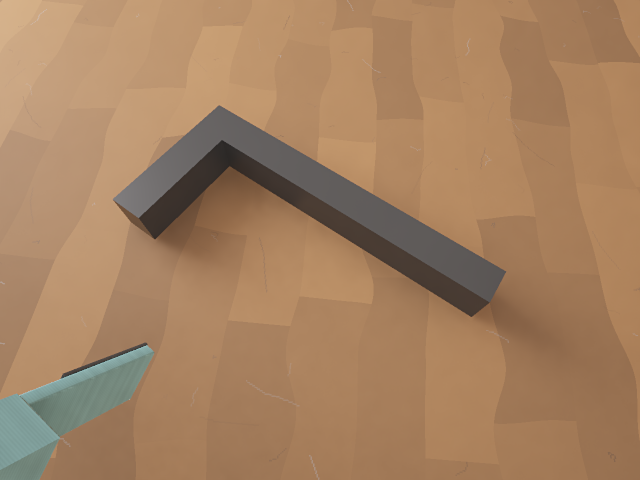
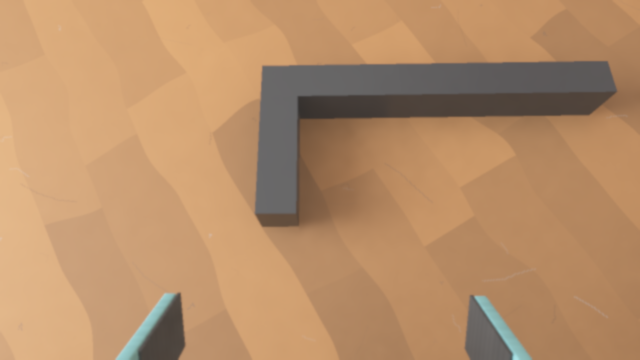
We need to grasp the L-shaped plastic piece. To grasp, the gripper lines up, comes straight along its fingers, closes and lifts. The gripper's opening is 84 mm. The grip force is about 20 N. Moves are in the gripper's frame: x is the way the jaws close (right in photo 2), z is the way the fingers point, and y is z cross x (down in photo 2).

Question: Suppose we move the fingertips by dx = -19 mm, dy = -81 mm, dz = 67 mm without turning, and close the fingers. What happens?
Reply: The fingers miss it, and close on air.
